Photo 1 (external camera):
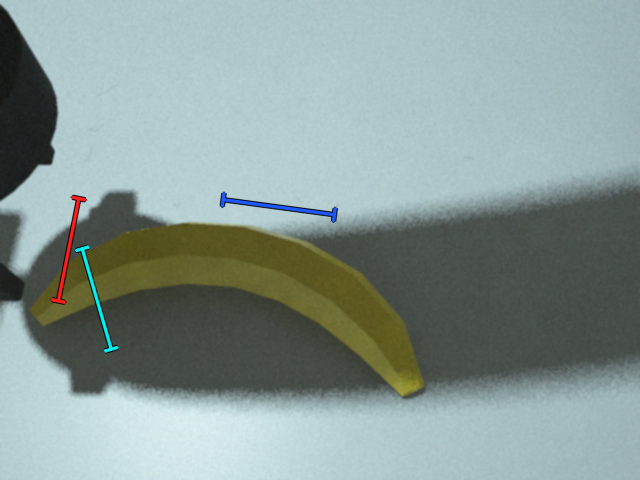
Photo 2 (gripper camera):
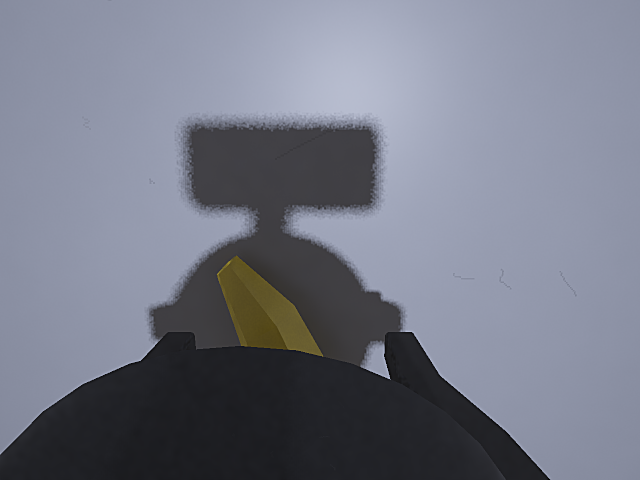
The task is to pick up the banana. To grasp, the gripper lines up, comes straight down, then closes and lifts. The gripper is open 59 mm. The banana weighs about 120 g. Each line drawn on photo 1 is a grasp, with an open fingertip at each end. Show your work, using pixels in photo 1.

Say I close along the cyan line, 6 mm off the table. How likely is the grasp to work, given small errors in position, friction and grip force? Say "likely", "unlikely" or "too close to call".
Open fingertips: (82, 248) and (111, 349)
Way in: clear.
The fingers overlap it by 20 mm from their tips.
Width at the pads: 29 mm
Once gripped, the pads press on it about 5° from head-on.
Weight: about 120 g
Center of mass: (236, 277), 77 mm horizontally from the middle of where it's gripped
The pads can hold that.
Answer: likely
